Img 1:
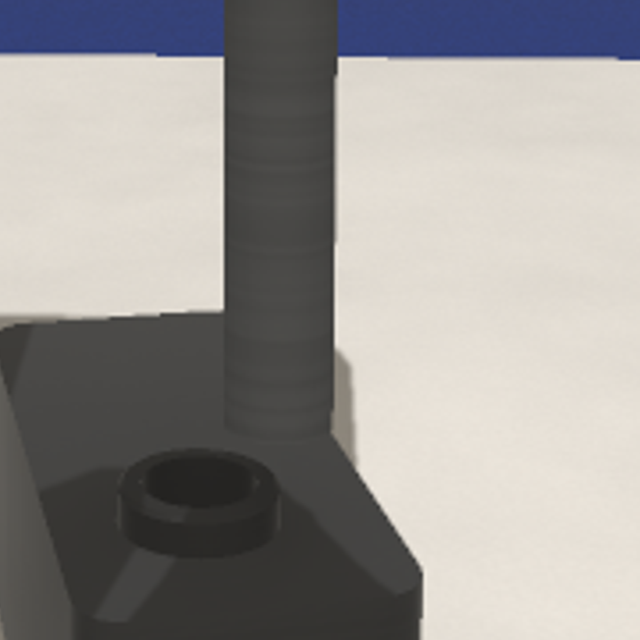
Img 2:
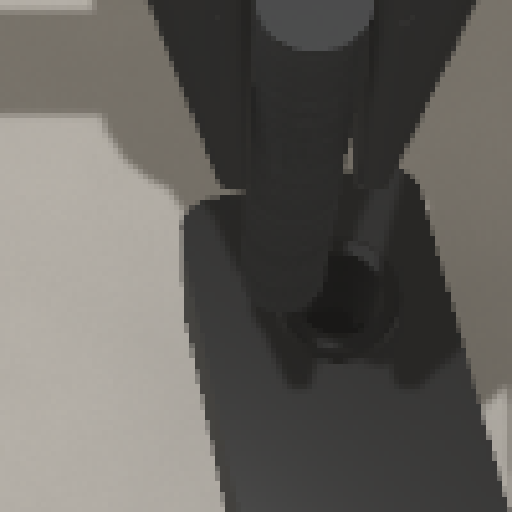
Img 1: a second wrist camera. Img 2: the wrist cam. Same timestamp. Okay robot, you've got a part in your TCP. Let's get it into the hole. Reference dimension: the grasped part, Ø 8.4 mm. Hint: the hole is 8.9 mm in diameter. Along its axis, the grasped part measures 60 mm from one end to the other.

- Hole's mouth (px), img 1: (199,481)
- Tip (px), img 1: (278,423)
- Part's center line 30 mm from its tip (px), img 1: (280,37)
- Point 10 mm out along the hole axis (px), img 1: (200,357)
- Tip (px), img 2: (281,273)
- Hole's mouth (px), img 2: (339,293)
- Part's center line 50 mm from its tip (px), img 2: (307,59)
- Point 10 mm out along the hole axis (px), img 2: (345,259)
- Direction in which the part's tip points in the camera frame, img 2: [0.00, 0.41, 0.91]
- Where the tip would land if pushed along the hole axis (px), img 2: (280,290)
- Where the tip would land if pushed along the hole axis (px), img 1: (277,483)

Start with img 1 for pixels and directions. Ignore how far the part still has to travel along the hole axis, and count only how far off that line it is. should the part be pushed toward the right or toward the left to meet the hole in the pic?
toward the left

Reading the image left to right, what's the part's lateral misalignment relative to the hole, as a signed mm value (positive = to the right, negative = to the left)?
+6.0 mm

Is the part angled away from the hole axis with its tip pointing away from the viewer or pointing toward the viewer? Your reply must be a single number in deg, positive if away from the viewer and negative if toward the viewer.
-1

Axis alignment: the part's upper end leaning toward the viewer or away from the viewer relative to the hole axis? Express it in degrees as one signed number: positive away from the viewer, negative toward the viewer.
1
